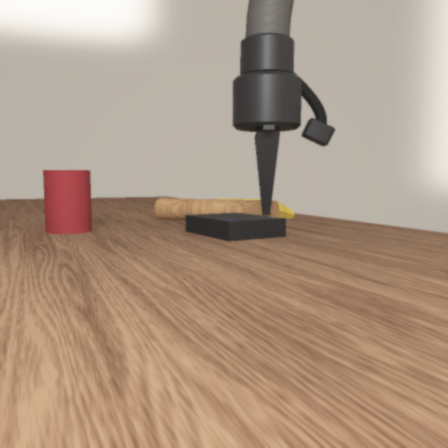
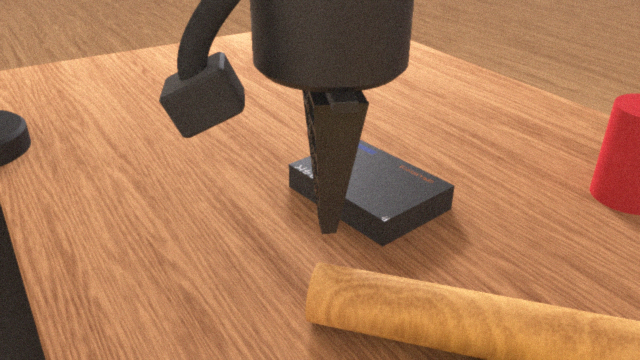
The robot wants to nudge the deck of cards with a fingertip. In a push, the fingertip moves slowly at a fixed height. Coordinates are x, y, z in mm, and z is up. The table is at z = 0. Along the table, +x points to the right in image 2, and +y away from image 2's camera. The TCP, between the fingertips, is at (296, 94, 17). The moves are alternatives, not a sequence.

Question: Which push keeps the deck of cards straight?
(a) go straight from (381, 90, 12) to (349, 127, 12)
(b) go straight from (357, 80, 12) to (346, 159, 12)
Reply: (a)

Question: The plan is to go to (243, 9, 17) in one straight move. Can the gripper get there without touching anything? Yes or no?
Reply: Yes

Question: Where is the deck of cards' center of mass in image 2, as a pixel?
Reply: (368, 186)

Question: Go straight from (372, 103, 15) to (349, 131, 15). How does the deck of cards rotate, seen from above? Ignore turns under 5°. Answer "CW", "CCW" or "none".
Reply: none

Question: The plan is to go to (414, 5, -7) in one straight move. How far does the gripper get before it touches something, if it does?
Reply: About 85 mm

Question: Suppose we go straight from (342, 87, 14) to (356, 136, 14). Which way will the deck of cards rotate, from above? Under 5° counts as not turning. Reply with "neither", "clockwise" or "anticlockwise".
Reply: anticlockwise
